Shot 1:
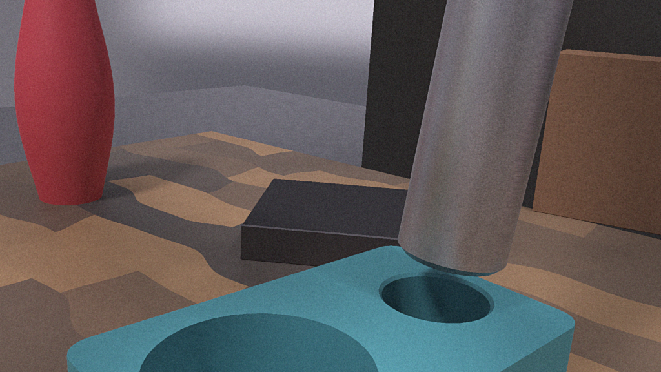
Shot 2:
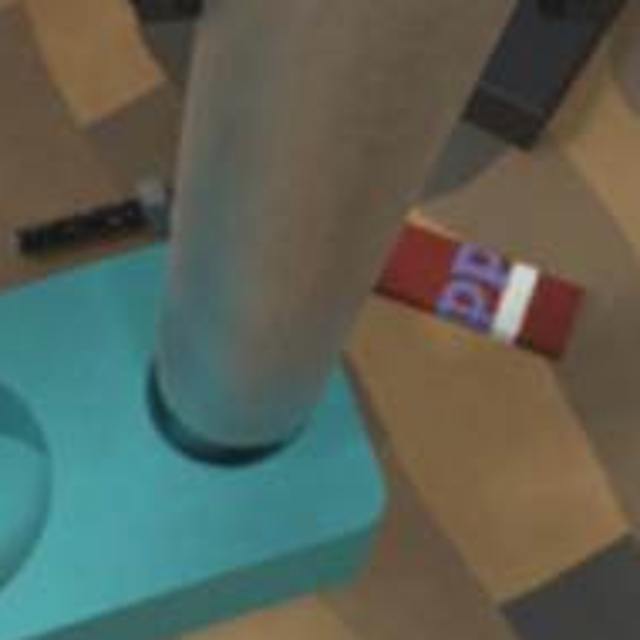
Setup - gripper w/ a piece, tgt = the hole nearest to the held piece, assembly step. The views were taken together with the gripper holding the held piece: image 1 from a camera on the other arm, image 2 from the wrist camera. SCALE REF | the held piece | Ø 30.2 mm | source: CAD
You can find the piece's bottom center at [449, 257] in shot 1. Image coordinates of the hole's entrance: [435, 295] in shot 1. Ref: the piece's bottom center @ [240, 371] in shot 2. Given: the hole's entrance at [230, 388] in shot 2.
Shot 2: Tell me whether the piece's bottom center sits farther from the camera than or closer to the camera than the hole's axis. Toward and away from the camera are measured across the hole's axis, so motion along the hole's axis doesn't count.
closer

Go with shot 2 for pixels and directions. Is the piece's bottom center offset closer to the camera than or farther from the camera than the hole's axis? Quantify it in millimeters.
closer, 2 mm

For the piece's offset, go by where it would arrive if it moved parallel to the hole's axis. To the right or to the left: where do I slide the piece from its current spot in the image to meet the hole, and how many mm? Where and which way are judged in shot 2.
To the left, 2 mm

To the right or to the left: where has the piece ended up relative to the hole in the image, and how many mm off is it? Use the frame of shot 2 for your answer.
To the right, 2 mm

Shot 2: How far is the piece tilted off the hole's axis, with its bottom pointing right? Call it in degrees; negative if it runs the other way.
-7

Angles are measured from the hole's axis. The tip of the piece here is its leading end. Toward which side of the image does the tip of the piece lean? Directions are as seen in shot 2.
Left
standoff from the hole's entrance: 12 mm
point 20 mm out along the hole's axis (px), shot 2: [228, 343]
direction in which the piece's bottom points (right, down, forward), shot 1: [-0.17, 0.96, 0.24]
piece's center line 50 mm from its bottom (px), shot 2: [279, 232]
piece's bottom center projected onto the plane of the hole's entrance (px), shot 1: [445, 297]
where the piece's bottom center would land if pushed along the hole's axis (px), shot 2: [241, 396]
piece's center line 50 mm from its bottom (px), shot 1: [491, 77]

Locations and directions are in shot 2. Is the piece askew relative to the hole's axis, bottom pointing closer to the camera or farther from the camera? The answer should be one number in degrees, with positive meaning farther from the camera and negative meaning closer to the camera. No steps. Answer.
+1
